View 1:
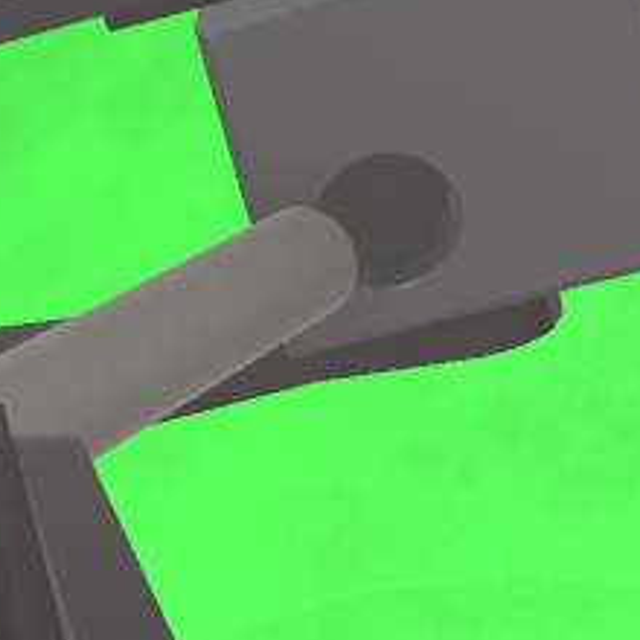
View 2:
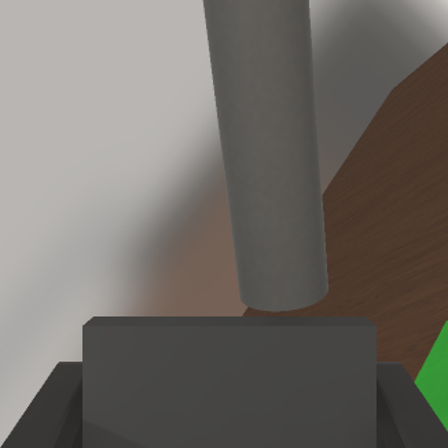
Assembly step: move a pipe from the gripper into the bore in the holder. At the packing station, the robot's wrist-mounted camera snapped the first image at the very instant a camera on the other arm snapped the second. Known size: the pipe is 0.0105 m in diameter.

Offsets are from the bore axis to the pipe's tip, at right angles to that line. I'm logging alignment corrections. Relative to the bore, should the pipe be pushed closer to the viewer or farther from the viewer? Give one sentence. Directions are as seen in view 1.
It should be pushed closer to the viewer.
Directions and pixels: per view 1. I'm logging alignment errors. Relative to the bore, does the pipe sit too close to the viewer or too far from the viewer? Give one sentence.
It sits too far from the viewer.
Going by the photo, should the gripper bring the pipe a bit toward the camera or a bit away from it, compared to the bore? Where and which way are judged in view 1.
A bit toward the camera, 2.0 mm.
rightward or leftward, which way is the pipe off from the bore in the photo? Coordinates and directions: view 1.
leftward
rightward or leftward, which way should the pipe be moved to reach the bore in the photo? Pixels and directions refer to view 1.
rightward
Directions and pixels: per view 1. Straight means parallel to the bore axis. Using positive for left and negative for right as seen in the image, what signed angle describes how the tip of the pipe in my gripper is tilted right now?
-27°
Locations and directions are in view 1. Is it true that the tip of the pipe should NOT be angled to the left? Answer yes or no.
no
